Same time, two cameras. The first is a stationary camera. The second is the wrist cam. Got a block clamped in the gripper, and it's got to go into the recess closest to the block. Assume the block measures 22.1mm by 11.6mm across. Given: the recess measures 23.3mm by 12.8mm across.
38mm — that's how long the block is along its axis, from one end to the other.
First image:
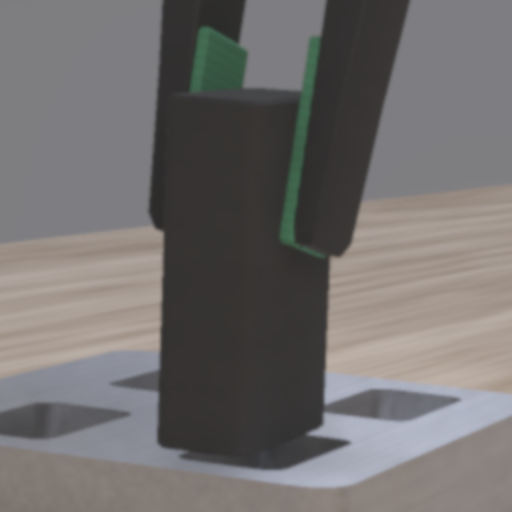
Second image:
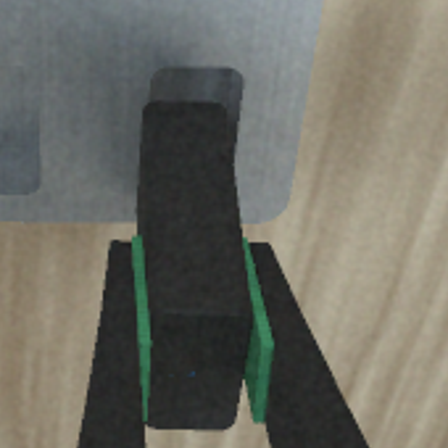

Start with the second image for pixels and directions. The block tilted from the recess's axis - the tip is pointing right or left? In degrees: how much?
Right, 1.0 deg
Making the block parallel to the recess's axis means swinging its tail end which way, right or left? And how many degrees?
Right, 1.0 deg
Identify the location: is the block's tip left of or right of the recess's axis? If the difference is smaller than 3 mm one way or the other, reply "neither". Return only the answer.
neither
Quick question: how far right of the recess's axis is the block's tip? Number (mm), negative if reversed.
-2.1
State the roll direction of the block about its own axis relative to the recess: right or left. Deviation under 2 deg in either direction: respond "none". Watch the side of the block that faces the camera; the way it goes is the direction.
none
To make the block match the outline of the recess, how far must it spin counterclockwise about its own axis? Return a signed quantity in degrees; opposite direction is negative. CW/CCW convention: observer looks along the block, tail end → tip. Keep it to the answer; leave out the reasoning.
0.5
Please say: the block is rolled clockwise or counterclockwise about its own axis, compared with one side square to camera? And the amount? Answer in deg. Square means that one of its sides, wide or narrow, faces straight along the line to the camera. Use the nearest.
Clockwise, 7.1 deg
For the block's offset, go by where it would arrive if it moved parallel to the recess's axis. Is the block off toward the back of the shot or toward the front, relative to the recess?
Toward the back
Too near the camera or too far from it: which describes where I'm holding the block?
Too far from it.
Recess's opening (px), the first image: (267, 449)
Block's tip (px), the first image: (242, 436)
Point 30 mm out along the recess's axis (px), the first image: (283, 182)
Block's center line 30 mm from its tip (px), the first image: (252, 167)
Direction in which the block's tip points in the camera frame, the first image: [-0.05, 0.99, 0.13]
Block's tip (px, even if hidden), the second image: (179, 160)
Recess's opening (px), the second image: (192, 134)
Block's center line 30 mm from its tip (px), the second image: (190, 322)
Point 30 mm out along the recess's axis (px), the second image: (209, 289)
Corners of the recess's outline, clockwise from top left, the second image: (150, 66), (245, 67), (229, 197), (143, 196)
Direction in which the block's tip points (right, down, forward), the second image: [0.03, -0.65, 0.76]
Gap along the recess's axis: 1.7 mm
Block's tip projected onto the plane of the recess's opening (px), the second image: (179, 153)
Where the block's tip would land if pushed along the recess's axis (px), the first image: (241, 451)
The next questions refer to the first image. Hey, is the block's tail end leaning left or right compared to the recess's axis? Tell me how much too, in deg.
Left, 1.2 deg
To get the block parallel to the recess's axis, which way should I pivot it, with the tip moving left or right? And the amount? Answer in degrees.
Left, 1.2 deg
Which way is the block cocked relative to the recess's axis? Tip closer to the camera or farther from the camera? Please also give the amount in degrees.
Farther, 0.8 deg
